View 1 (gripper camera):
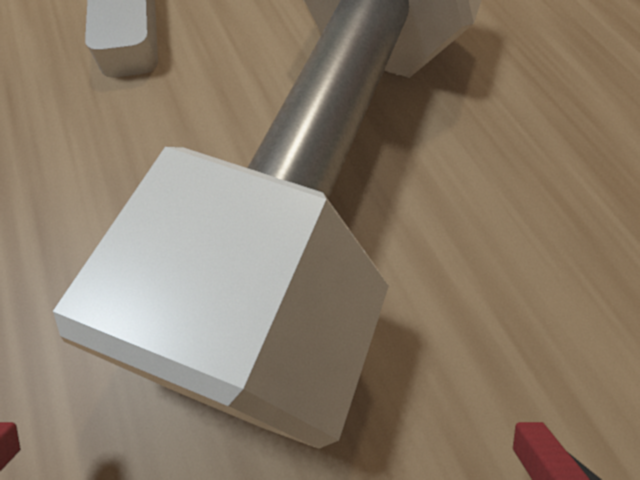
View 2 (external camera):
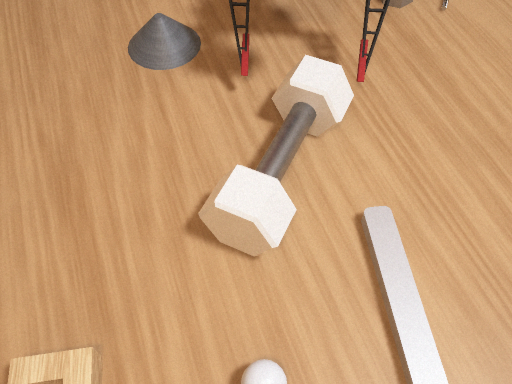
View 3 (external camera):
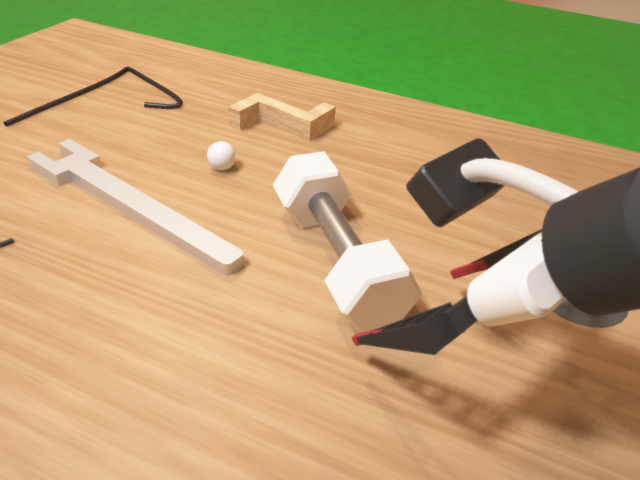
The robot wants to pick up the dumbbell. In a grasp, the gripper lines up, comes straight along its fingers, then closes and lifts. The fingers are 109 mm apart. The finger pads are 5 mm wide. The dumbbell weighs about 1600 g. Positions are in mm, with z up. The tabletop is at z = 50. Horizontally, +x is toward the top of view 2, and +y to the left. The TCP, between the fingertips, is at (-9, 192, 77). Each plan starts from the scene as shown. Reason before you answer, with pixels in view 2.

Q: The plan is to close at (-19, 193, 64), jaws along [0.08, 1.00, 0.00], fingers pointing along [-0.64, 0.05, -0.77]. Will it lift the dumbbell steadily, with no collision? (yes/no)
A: Open fingertips: (247, 92) and (355, 97)
Their height above the table: 14 mm
Way in: clear.
The fingers overlap it by 22 mm from their tips.
They meet a corner or a slope.
That's too steep for friction to hold.
Answer: no

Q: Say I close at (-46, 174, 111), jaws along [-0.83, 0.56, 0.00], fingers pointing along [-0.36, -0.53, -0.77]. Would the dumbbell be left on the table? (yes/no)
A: Open fingertips: (295, 114) and (355, 45)
Their height above the table: 61 mm
Way in: clear.
The fingers overlap it by 1 mm from their tips.
They meet a corner or a slope.
That's too steep for friction to hold.
Answer: yes
